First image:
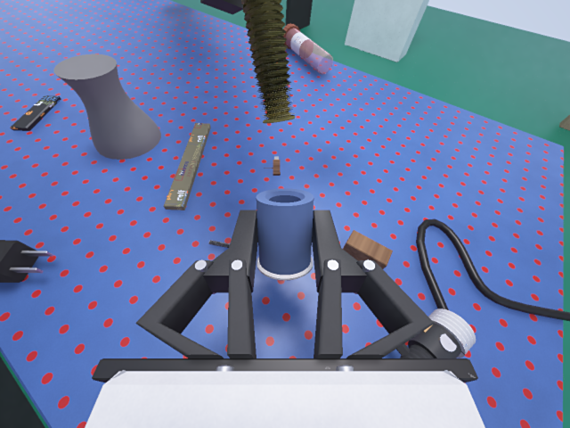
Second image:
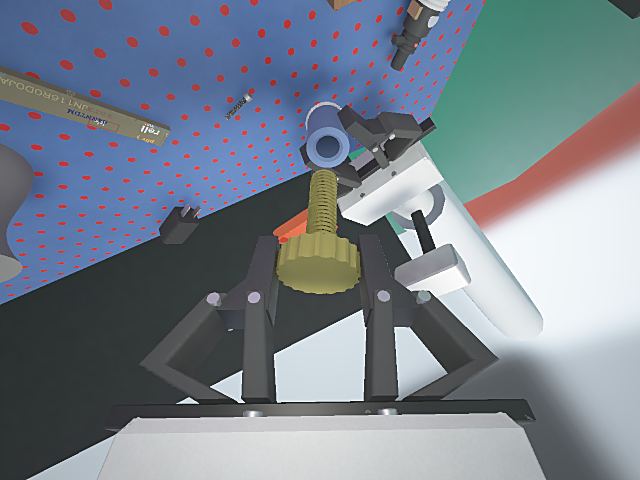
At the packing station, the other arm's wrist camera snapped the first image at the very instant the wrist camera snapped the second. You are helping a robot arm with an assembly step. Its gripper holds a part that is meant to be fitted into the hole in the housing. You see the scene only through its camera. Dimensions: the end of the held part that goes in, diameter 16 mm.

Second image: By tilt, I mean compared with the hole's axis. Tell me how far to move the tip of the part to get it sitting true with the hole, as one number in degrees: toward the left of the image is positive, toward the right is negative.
4°
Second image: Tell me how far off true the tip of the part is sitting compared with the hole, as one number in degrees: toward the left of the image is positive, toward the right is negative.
-4°
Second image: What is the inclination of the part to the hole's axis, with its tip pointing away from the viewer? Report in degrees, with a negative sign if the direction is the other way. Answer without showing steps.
-8
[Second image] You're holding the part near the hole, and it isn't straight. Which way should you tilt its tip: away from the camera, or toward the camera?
away
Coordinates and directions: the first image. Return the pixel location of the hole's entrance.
(284, 196)
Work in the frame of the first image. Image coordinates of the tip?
(279, 121)
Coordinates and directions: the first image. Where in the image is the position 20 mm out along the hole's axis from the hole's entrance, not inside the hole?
(284, 156)
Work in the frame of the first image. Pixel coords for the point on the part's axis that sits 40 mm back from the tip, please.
(263, 12)
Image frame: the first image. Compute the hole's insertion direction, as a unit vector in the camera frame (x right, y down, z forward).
[0.00, 0.93, 0.37]
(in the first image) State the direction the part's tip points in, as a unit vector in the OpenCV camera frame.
[0.14, 0.89, 0.43]
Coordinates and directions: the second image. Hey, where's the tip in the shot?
(324, 179)
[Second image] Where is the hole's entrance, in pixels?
(327, 148)
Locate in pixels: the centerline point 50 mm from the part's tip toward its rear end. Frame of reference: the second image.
(319, 250)
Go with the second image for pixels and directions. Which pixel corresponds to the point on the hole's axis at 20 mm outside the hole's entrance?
(328, 164)
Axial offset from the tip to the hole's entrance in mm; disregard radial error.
36.1 mm
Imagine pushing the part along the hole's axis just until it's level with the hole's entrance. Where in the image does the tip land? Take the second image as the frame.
(323, 149)
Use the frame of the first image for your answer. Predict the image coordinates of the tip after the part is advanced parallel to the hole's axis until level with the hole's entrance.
(279, 195)
